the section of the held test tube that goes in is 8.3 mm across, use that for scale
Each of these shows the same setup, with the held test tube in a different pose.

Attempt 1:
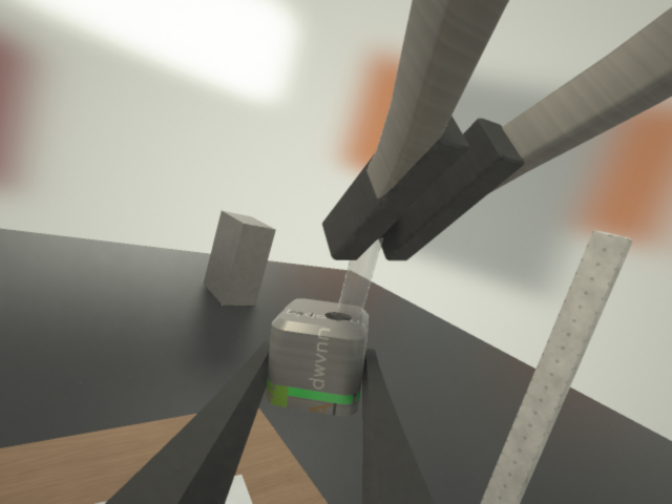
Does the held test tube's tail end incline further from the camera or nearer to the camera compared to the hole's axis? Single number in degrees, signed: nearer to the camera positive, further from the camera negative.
21
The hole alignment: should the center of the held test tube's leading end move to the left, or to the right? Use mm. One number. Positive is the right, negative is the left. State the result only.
-3.6
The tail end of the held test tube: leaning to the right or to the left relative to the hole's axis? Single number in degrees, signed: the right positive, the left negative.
6
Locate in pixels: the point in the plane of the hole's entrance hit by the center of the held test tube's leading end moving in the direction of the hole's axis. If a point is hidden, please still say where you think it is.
x=349, y=315

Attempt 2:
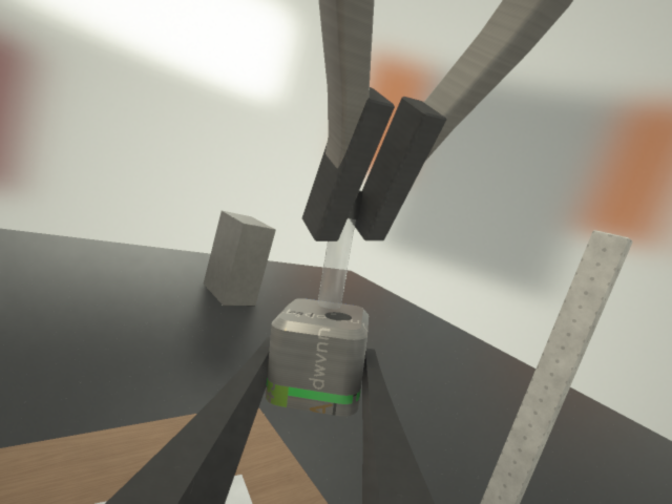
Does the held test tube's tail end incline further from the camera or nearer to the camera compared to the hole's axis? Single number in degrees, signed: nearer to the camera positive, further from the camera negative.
-1
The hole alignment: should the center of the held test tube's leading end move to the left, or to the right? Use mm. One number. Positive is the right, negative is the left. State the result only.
3.5
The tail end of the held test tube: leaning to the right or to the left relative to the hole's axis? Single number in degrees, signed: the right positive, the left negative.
3
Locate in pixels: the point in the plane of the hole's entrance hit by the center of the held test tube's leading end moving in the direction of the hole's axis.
x=328, y=310

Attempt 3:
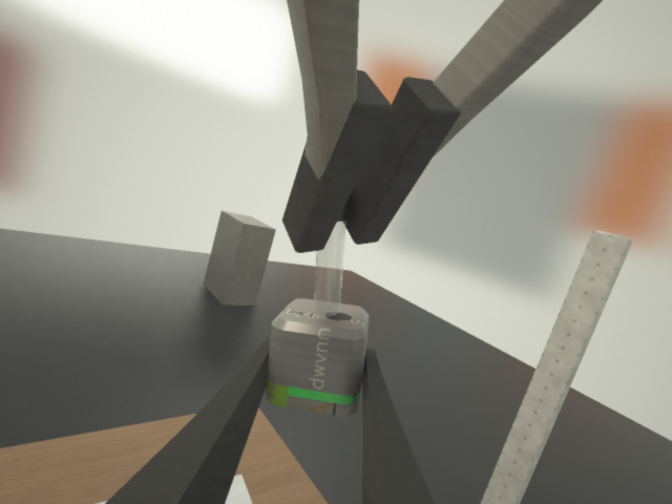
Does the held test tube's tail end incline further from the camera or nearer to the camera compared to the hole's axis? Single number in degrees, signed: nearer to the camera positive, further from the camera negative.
14
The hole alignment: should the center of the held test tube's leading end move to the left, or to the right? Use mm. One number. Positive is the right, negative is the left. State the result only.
3.9
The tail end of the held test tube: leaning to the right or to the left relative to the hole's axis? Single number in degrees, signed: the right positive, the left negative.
-2
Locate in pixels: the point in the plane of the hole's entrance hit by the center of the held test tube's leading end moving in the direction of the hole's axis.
x=326, y=319

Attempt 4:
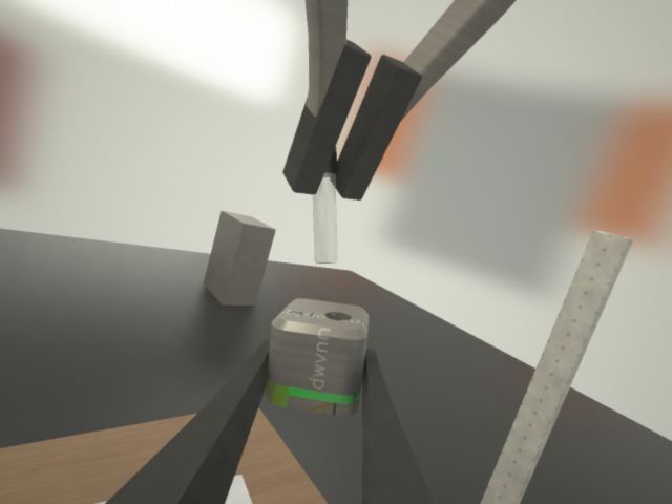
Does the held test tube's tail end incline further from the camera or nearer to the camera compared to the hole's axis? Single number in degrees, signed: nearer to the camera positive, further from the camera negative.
-6
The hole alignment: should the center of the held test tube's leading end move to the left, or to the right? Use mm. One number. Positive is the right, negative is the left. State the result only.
6.0
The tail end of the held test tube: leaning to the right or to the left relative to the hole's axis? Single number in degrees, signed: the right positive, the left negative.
-8
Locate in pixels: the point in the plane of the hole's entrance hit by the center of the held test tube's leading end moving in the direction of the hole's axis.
x=321, y=306
